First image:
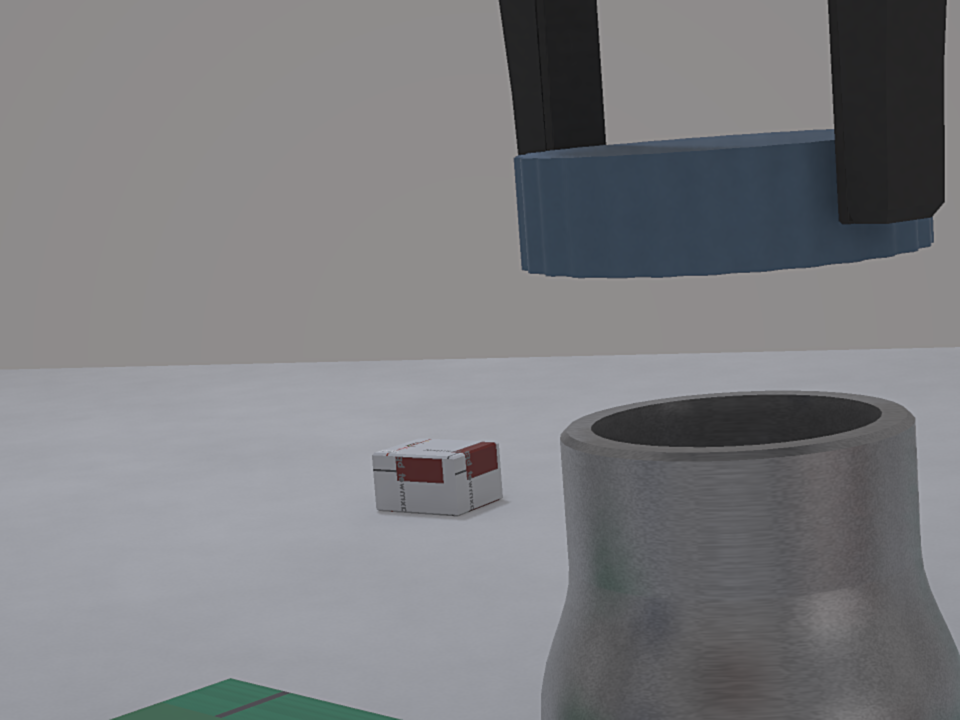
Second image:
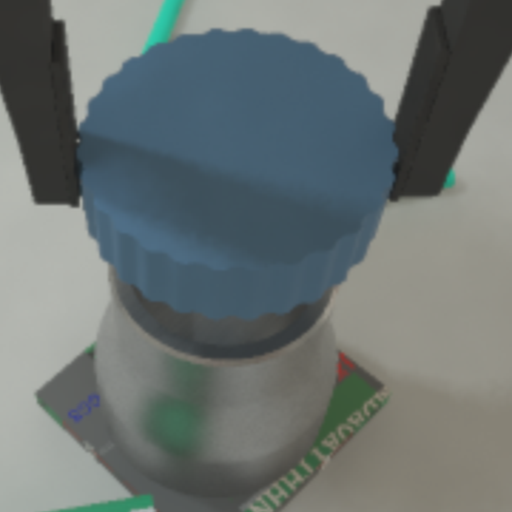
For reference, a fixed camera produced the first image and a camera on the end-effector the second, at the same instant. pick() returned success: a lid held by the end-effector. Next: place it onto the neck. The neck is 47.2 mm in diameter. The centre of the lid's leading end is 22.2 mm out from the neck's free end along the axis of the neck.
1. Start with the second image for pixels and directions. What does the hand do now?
It's lined up and straight, so slide it straight on.
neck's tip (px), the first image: [734, 419]
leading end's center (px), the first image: [724, 254]
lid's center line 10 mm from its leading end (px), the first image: [720, 178]
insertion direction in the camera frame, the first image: [0.07, 0.99, 0.13]
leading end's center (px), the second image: [229, 194]
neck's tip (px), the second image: [223, 263]
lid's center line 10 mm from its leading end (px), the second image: [232, 158]
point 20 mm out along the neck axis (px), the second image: [228, 201]
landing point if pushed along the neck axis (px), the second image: [222, 263]
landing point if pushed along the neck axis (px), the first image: [734, 419]
